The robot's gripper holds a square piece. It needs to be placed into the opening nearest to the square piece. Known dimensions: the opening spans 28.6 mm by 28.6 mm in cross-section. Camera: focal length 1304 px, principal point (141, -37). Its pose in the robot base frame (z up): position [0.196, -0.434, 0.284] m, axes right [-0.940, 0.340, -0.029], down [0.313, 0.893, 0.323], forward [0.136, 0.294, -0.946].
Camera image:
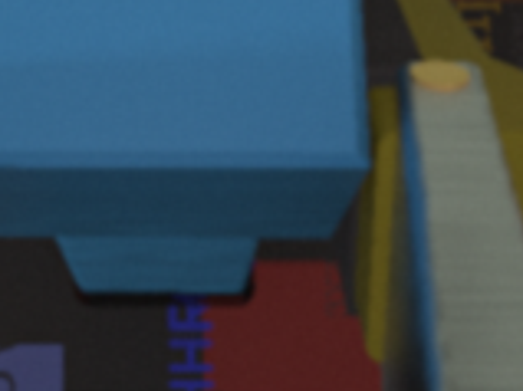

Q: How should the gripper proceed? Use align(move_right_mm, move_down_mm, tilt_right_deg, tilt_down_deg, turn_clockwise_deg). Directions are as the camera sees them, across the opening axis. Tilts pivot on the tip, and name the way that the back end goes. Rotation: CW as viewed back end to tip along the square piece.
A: align(0.3, -0.1, 0, 0, 0)
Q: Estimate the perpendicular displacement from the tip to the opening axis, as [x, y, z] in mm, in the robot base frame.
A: [-0.3, 0.1, 0.0]
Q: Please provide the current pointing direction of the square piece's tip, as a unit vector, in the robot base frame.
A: [0.22, 0.62, -0.75]
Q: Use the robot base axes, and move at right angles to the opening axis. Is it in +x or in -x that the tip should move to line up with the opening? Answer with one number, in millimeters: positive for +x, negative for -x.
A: -0.3
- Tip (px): (161, 208)
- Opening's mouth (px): (164, 215)
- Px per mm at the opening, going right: 6.3
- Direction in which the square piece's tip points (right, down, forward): [0.03, 0.38, 0.93]
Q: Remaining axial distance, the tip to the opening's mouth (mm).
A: Hard to tell when looking along the axis: probably 0 to 9 mm. A look from the side would help.
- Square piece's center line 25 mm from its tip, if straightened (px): (159, 171)
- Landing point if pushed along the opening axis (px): (162, 215)
